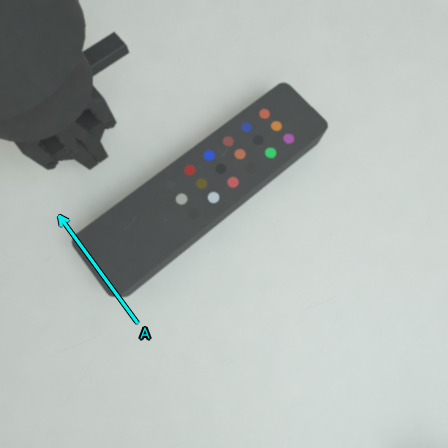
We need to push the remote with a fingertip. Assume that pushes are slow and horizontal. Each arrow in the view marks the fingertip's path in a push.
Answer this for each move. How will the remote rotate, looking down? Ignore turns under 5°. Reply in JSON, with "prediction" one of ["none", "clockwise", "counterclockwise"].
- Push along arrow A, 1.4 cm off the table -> {"prediction": "clockwise"}
